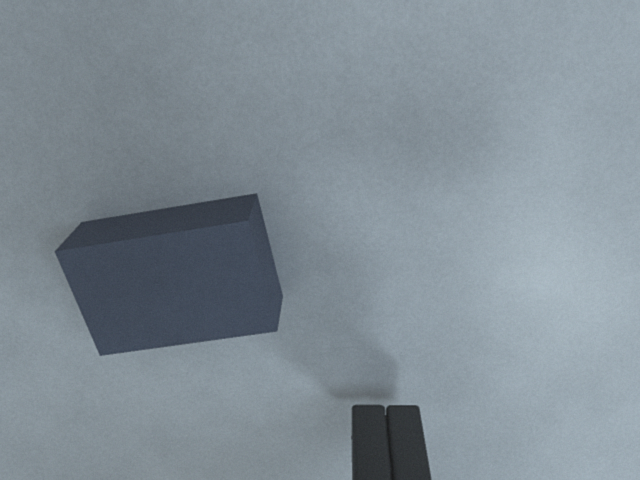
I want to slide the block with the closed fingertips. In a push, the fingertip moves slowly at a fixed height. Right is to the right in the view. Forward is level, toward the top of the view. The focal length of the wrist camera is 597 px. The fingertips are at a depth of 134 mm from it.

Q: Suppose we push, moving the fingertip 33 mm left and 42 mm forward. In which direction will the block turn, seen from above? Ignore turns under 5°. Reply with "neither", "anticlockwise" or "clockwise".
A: anticlockwise
